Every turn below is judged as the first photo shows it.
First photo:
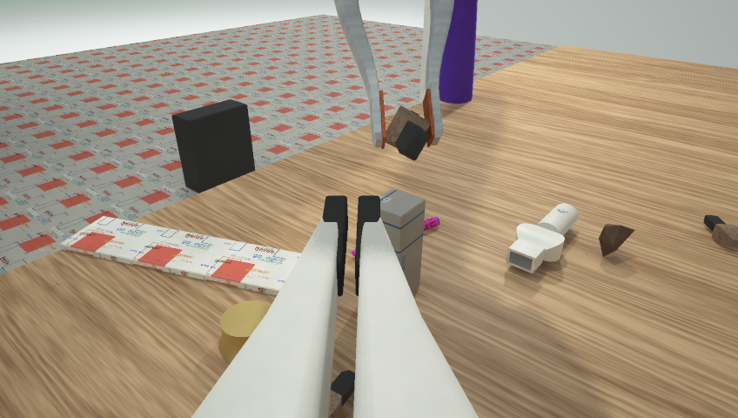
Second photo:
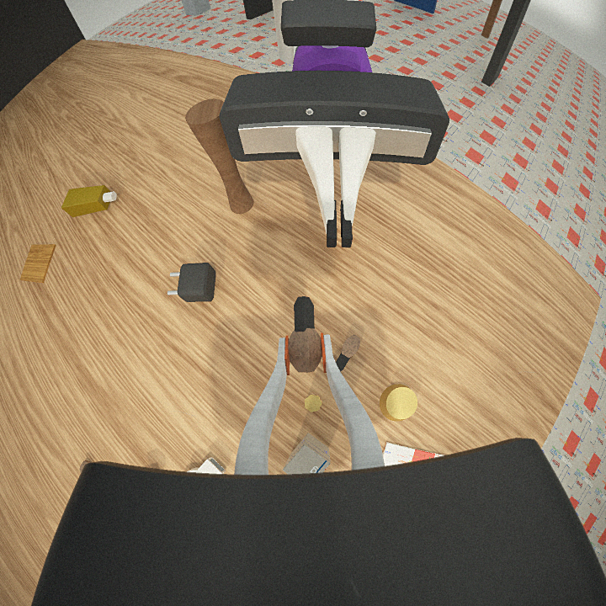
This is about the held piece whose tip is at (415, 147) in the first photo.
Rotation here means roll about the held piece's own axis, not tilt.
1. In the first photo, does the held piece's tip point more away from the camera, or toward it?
Toward
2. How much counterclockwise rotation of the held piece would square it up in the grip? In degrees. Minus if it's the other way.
30
